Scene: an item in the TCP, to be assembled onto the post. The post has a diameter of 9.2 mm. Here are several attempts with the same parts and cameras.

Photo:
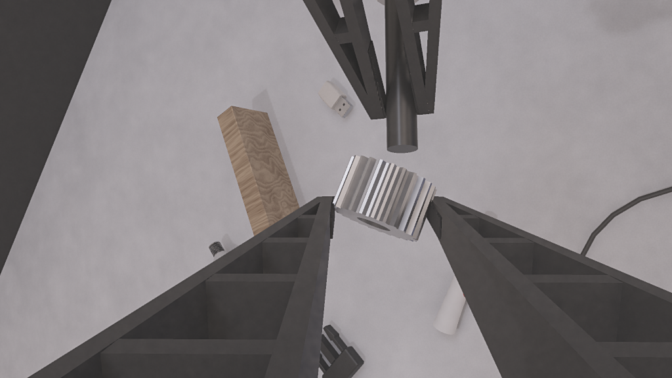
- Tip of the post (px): [402, 149]
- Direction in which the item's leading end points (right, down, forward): [0.37, -0.92, 0.15]
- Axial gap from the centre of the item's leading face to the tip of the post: 9.1 mm

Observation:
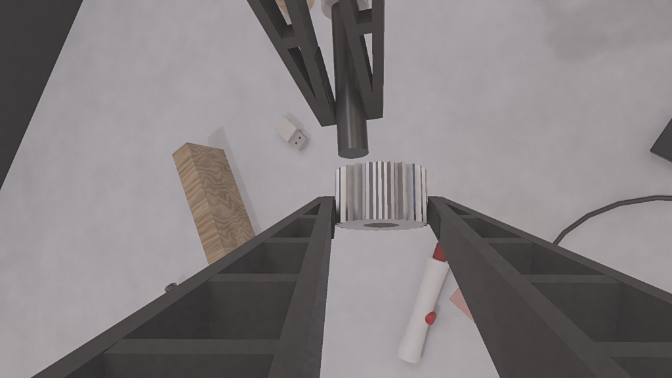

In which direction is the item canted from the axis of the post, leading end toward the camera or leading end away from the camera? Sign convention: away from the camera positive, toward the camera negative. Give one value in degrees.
-4.9
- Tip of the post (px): [353, 153]
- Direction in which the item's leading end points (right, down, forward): [0.00, -0.98, 0.20]
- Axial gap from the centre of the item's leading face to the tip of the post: 8.4 mm

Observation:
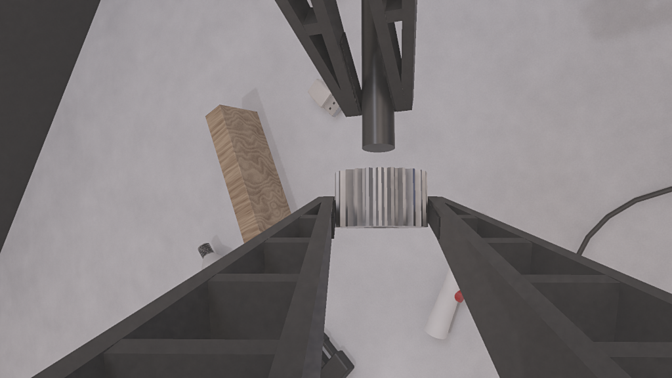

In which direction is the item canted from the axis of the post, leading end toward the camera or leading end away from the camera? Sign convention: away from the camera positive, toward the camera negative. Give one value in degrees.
-5.4
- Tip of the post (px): [378, 148]
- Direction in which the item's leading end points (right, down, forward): [0.00, -0.99, 0.10]
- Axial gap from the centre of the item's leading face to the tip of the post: 6.6 mm

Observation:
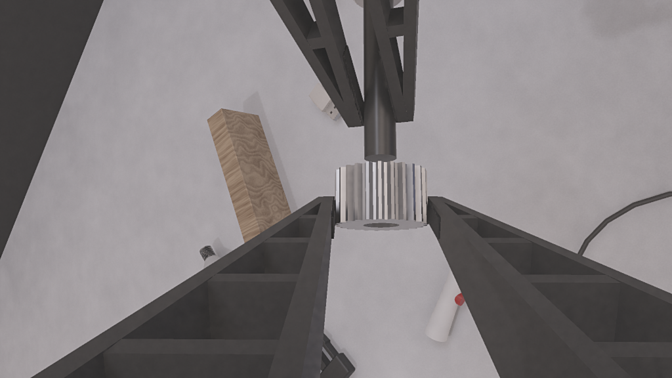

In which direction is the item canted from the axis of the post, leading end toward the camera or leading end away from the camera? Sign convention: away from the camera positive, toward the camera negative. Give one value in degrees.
0.0
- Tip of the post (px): [380, 158]
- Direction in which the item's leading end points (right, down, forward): [0.00, -0.98, 0.20]
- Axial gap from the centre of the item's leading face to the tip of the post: 4.0 mm

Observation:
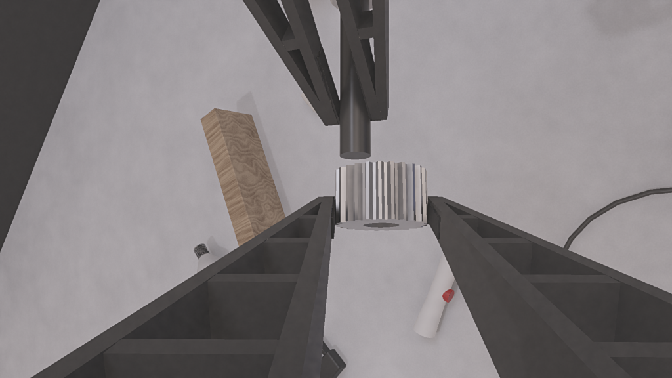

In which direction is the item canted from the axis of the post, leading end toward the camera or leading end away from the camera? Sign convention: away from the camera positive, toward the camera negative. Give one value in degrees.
0.0
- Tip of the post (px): [355, 155]
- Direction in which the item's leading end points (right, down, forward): [0.00, -0.98, 0.20]
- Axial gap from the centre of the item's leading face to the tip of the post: 6.1 mm

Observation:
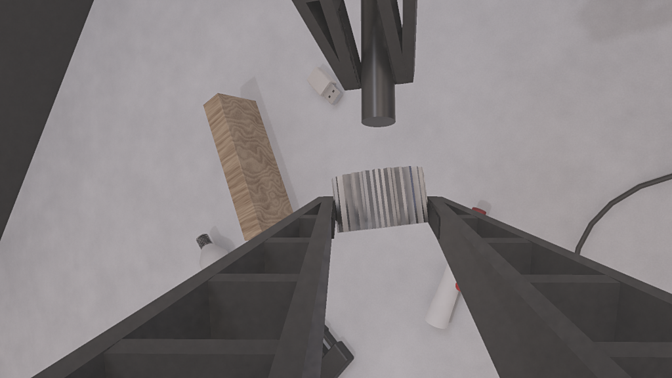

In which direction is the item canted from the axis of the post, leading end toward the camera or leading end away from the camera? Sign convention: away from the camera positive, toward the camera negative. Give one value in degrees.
-6.4
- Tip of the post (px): [378, 122]
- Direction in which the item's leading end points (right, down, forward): [-0.12, -0.99, 0.09]
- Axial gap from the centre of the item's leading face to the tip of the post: 12.4 mm

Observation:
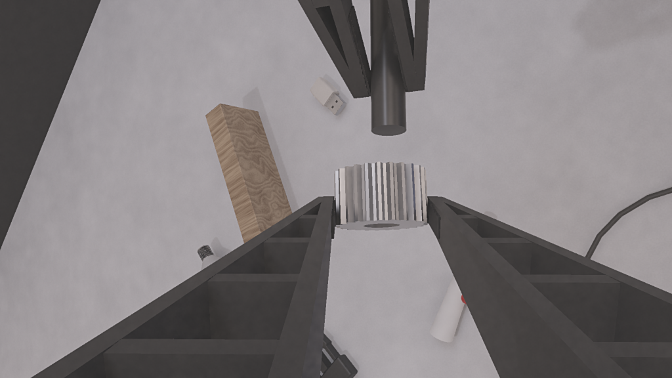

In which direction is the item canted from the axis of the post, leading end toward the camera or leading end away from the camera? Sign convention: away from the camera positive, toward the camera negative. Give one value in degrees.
-1.7
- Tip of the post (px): [388, 130]
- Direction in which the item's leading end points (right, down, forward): [-0.02, -0.98, 0.19]
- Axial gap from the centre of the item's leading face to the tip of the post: 8.1 mm

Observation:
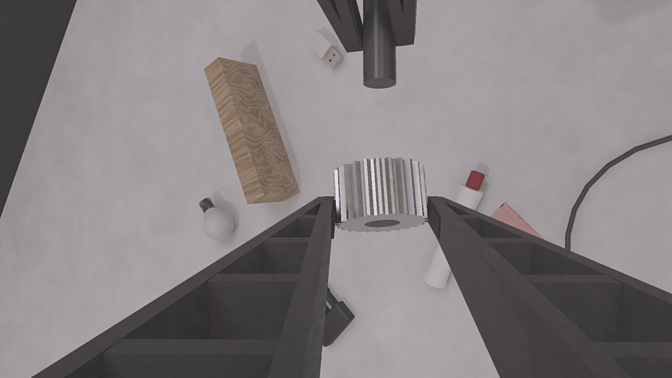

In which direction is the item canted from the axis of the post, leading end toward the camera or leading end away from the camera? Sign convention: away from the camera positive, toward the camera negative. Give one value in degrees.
7.7
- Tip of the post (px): [379, 83]
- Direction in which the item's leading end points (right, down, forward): [-0.05, -0.96, 0.26]
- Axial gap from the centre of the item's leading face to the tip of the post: 23.4 mm
